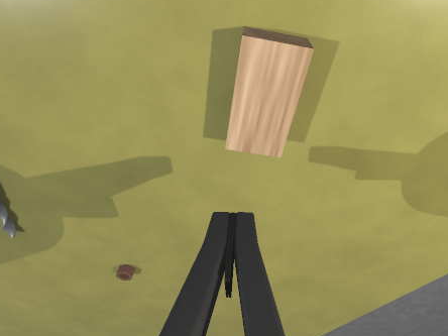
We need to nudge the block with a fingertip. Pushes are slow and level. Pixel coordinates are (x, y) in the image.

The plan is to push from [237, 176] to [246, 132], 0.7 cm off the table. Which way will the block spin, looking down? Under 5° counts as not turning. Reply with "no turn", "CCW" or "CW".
no turn
